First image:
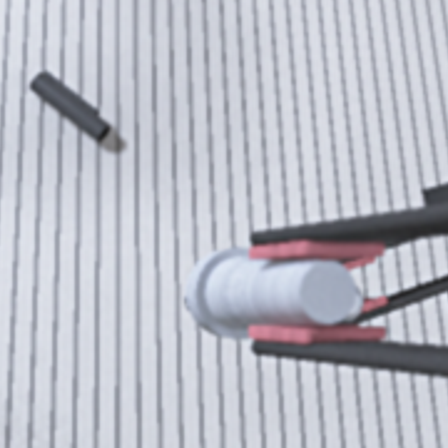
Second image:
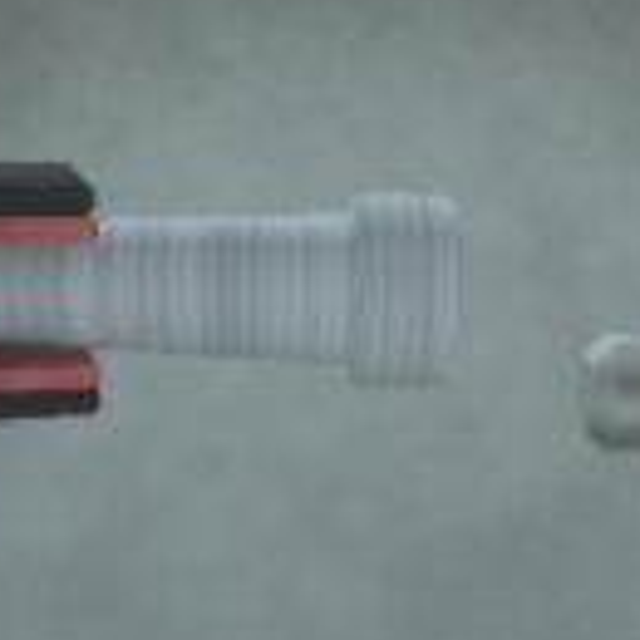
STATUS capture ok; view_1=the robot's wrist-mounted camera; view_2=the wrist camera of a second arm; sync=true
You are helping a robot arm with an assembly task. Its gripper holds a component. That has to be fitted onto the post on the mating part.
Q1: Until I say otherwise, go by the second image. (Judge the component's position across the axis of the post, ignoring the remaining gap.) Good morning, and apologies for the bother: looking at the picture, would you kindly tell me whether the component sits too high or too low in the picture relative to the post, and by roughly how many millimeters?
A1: Too high, by 10 mm
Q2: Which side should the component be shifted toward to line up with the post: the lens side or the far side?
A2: the lens side
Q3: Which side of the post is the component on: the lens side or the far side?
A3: the far side
